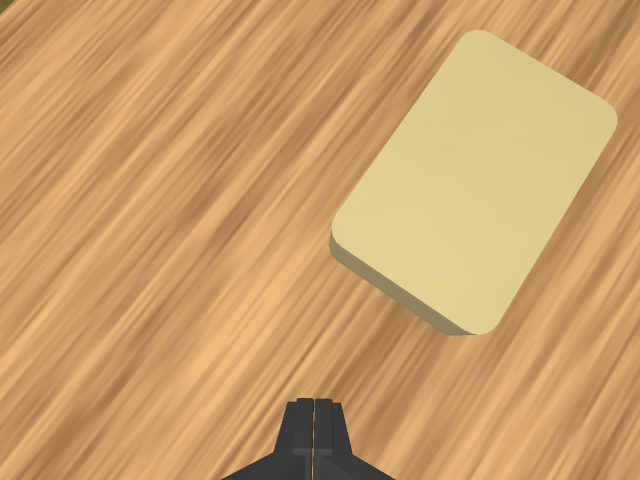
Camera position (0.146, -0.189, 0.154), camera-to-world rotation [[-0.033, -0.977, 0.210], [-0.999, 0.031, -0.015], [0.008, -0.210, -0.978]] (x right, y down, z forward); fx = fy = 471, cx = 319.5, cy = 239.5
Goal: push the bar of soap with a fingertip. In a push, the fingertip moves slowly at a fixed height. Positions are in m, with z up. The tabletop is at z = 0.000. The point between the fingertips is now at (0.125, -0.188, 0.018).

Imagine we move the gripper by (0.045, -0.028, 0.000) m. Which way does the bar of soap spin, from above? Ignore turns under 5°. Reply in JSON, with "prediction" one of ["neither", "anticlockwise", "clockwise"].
{"prediction": "neither"}

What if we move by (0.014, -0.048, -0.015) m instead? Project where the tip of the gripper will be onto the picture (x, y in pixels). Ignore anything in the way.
(467, 358)

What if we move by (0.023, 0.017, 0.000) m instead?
(250, 337)

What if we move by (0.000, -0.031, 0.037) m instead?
(469, 445)

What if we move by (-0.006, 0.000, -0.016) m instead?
(314, 432)
